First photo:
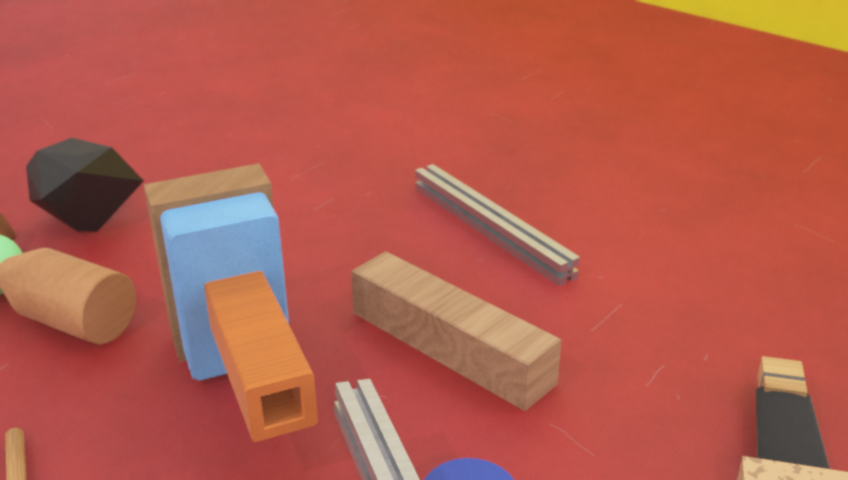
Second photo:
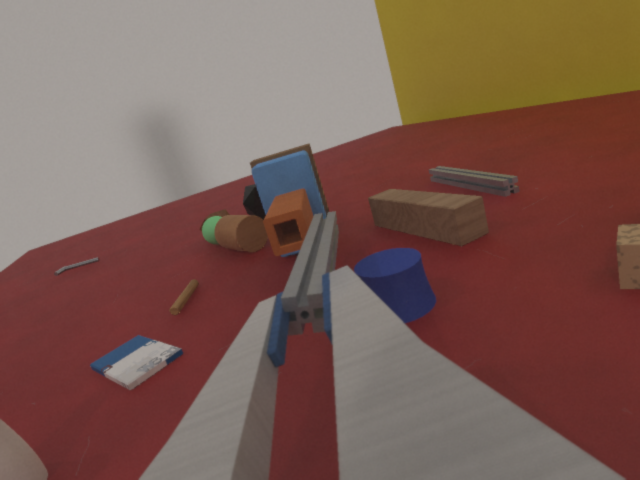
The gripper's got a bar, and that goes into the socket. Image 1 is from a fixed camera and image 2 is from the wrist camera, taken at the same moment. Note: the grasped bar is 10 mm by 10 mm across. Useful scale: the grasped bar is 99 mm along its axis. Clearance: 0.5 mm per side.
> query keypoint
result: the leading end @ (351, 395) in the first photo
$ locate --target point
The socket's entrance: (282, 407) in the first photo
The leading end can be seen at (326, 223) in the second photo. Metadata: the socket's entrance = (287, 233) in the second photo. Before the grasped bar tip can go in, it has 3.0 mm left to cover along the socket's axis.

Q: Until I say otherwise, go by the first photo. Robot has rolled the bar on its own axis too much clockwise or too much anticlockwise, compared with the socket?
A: clockwise

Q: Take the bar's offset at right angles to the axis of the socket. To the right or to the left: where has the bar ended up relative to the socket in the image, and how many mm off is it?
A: To the right, 18.7 mm

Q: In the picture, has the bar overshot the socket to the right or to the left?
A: It has overshot to the right.

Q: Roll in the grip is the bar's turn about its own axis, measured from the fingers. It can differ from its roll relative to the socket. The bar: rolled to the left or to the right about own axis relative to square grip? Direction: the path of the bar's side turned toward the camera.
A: right

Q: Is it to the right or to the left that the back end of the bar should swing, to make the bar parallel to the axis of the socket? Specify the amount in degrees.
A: right, 3°

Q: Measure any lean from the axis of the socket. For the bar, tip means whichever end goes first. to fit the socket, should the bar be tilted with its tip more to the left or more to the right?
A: left

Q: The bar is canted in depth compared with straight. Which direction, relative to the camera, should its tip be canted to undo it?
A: Toward the camera

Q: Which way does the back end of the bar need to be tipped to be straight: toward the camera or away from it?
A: The back end needs to be tipped away from the camera.
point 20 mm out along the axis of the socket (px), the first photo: (303, 455)
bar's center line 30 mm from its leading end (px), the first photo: (382, 464)
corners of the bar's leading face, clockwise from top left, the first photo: (335, 383), (370, 378), (367, 407), (333, 412)
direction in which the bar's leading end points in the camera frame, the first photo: [-0.33, -0.45, 0.83]
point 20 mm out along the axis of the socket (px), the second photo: (284, 246)
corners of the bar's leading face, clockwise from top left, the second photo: (314, 214), (335, 211), (338, 231), (317, 234)
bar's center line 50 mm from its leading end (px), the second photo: (319, 254)
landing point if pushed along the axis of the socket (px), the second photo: (326, 221)
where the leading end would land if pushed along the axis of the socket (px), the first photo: (348, 389)
